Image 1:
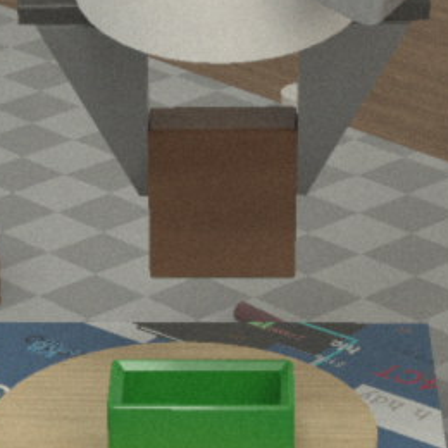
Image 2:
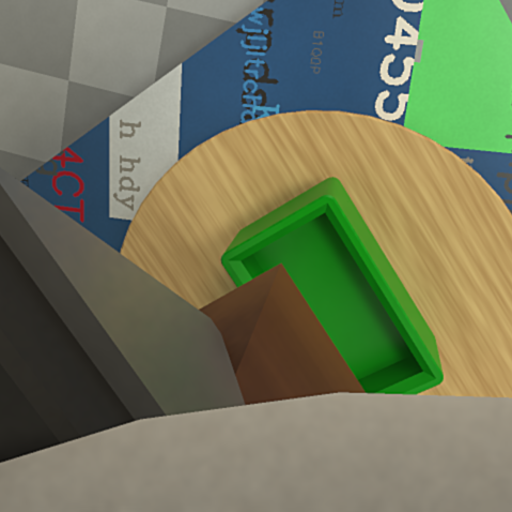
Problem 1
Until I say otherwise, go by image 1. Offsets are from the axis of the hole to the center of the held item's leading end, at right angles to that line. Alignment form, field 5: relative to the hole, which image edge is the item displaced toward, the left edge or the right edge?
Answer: Right edge
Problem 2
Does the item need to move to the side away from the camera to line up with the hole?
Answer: No
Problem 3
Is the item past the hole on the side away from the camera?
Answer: Yes
